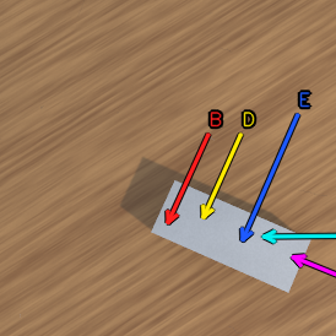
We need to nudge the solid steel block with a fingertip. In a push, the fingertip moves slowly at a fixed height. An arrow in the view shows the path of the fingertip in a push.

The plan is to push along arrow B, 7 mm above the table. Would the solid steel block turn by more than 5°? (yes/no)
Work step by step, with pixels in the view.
The push goes from (208, 134) to (168, 222).
In the view, it goes mostly down.
The center of mass is at (231, 236).
The push's line passes left of the center of mass.
Pushing down, left of the center of mass, turns it counterclockwise.
Answer: yes
